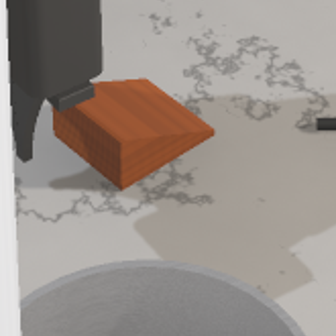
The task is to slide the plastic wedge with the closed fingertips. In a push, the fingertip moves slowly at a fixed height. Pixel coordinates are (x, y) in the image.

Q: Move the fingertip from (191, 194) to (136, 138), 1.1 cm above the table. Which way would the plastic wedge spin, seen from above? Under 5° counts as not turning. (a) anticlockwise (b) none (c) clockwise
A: b
